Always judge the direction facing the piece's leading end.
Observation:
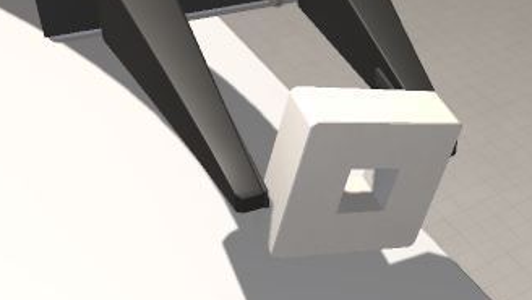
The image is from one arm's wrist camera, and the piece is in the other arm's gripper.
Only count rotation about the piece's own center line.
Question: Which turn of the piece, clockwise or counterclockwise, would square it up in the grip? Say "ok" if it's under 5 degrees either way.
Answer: counterclockwise
